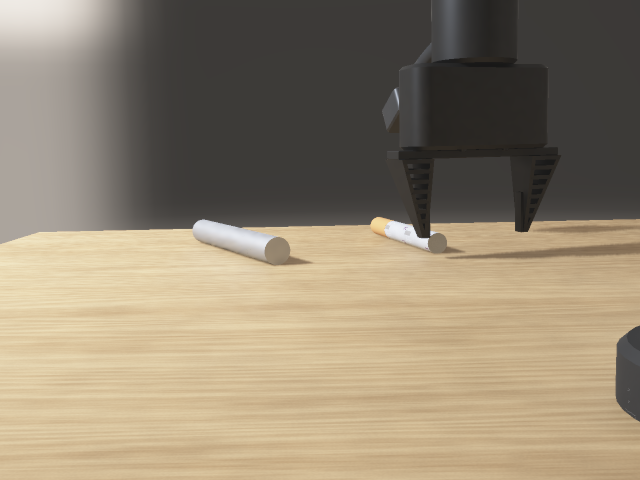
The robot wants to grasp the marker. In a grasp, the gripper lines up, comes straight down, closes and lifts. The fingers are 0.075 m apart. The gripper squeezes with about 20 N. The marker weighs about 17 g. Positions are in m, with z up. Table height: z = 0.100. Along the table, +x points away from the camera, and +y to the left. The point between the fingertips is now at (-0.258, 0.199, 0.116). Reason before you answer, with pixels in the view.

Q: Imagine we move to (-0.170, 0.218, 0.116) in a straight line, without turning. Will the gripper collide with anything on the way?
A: Path of the gripper's tip: (473, 234) to (431, 223)
Height above the table: 0.016 m to 0.016 m
Nothing is in the way.
Answer: No.
